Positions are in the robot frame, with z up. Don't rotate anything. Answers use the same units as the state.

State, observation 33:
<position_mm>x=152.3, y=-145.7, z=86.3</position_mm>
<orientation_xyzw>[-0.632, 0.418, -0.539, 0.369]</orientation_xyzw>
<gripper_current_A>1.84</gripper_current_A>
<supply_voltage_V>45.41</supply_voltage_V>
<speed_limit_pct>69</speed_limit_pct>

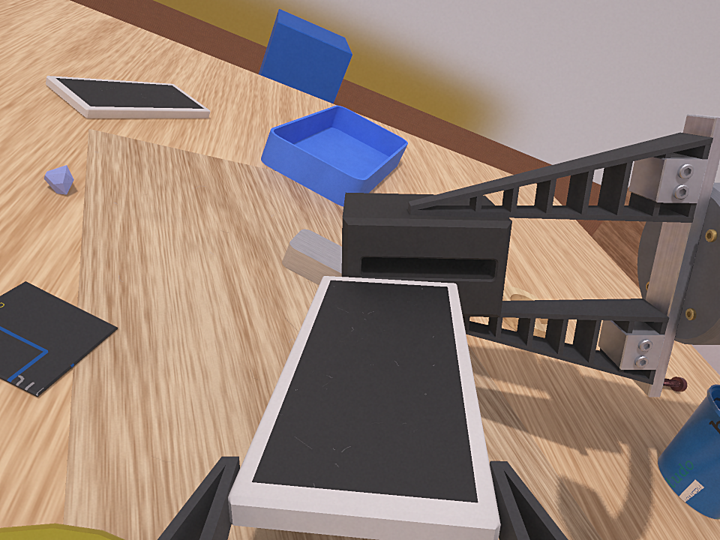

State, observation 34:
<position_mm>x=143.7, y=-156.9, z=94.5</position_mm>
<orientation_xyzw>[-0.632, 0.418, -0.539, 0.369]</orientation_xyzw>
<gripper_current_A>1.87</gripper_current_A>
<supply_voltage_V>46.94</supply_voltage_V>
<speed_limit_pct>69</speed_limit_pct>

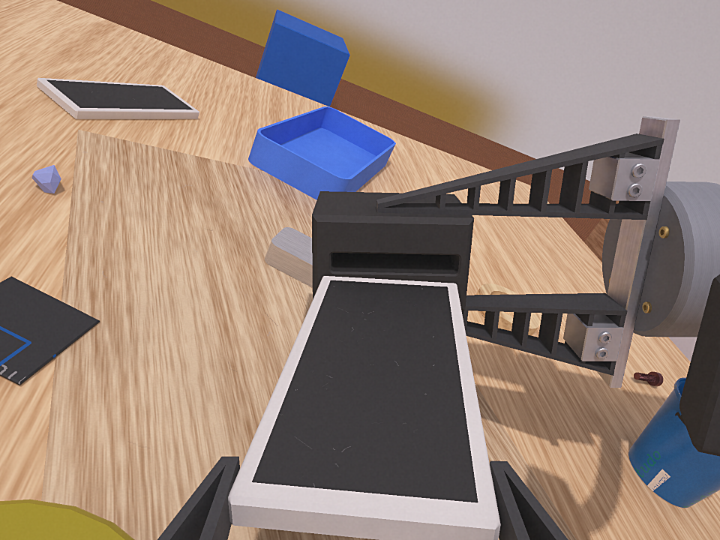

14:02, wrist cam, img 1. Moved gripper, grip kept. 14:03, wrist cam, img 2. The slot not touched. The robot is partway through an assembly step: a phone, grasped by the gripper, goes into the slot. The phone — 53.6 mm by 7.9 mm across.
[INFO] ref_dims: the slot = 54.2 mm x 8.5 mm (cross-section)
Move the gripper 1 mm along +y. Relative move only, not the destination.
x=0.0, y=1.0, z=0.0

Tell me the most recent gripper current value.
1.87 A
